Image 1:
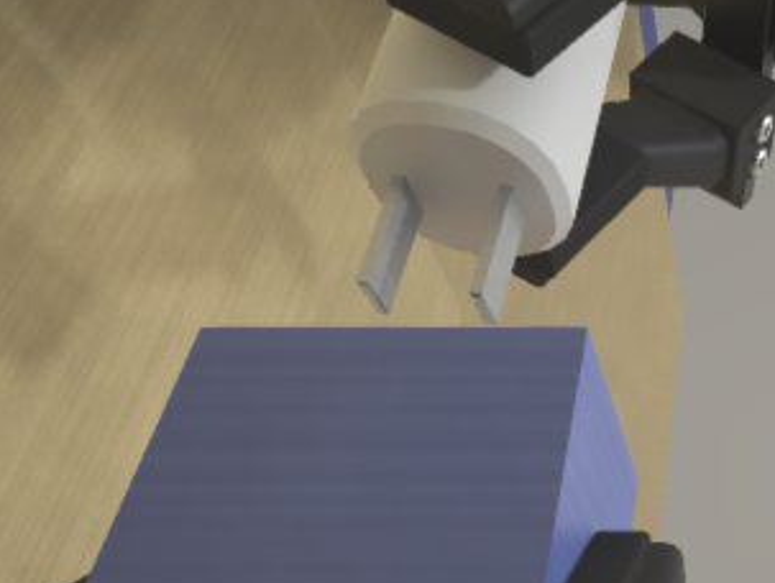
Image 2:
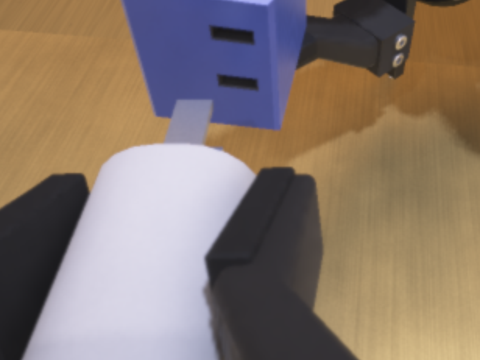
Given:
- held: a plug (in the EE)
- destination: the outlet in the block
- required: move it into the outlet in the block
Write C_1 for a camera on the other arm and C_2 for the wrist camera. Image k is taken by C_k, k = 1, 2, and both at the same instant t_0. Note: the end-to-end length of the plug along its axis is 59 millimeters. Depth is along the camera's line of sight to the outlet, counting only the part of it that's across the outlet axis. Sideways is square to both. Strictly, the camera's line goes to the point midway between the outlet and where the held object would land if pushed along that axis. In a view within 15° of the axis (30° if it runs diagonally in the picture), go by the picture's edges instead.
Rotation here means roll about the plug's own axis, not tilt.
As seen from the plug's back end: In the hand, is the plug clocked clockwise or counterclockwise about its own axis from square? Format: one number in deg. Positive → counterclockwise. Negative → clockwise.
-6.9
